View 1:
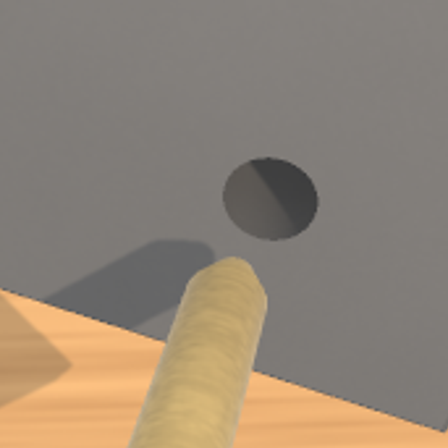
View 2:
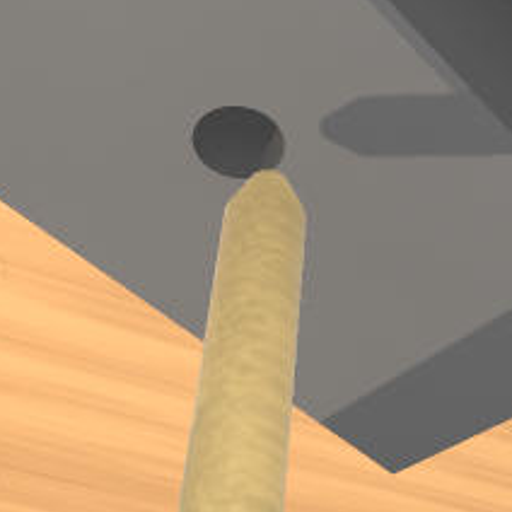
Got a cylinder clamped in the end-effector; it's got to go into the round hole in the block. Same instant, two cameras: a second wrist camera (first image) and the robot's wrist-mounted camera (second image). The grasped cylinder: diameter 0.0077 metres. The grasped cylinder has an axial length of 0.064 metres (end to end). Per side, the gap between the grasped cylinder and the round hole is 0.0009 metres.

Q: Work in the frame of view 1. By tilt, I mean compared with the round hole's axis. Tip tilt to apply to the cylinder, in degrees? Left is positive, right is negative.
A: +1.8°
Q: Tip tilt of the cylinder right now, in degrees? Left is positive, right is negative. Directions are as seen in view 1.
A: -1.8°
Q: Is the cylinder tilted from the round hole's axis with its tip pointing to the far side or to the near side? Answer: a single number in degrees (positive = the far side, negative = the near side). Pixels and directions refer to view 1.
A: 1.3
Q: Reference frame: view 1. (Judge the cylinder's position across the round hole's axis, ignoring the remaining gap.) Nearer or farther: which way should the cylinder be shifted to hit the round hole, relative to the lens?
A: Nearer
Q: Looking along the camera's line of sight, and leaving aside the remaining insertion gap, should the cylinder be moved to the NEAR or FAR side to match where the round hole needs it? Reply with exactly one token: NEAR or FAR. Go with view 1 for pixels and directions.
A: NEAR
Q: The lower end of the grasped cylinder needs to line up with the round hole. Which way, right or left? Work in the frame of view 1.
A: right
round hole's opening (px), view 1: (270, 200)
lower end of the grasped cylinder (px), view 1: (234, 274)
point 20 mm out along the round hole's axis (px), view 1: (244, 317)
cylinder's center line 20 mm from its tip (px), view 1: (193, 405)
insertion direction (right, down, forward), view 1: [0.07, -0.54, 0.84]
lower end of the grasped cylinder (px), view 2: (269, 184)
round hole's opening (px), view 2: (238, 143)
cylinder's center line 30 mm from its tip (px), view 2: (238, 447)
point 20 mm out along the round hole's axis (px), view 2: (214, 281)
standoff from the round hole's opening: 8 mm
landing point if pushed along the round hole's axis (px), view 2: (276, 131)
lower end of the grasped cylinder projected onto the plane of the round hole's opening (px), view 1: (245, 228)
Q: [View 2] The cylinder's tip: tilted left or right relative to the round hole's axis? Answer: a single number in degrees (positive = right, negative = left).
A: -0.8
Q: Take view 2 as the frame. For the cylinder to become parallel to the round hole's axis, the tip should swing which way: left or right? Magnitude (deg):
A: right, 0.8 degrees
